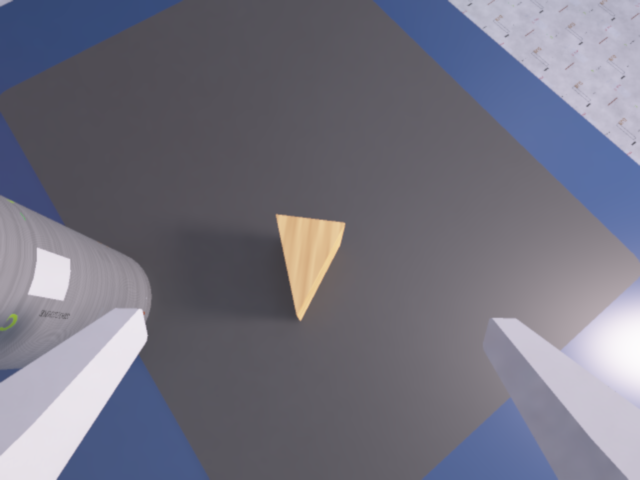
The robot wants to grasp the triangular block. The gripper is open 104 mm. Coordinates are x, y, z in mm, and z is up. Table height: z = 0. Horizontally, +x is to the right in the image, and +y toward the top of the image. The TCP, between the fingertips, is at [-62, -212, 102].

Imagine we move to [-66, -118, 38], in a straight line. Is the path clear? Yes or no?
Yes

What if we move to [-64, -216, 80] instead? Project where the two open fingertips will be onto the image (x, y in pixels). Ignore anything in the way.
[165, 335] and [452, 343]

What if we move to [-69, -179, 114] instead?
[119, 205] and [465, 215]
